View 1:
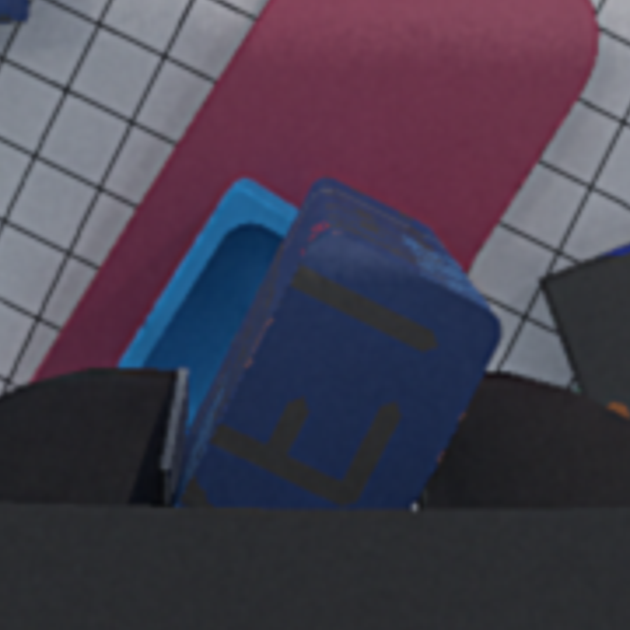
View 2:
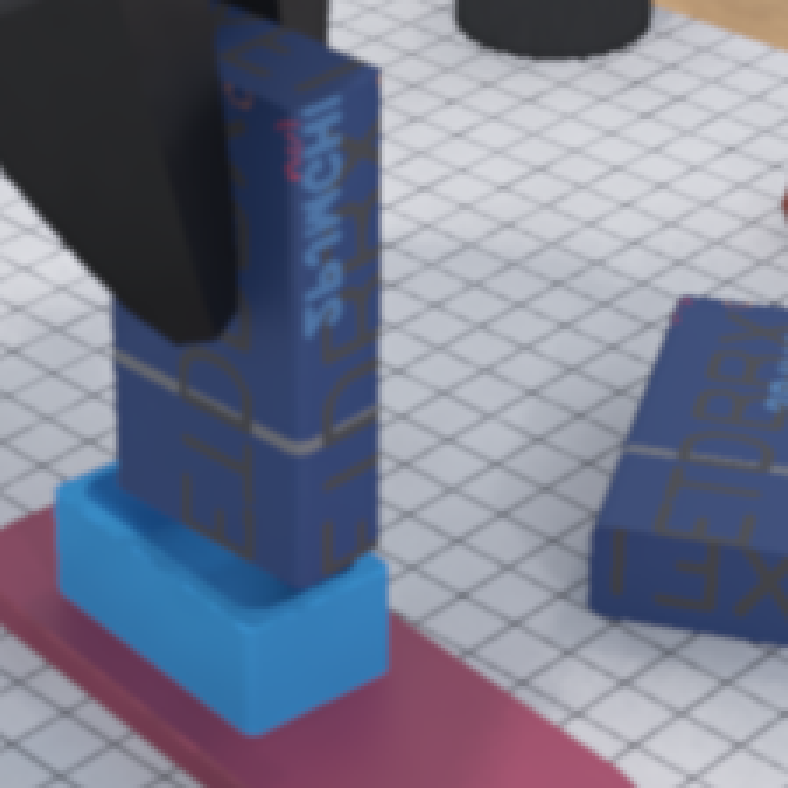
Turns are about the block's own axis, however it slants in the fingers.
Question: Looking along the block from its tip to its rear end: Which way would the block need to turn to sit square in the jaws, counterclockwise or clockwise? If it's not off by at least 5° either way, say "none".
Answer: Clockwise

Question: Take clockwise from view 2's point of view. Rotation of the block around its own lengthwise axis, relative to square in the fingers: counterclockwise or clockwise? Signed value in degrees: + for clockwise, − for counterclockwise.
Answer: 26

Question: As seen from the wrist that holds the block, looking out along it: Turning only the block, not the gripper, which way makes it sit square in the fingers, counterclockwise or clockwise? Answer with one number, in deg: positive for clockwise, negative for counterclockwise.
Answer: -26
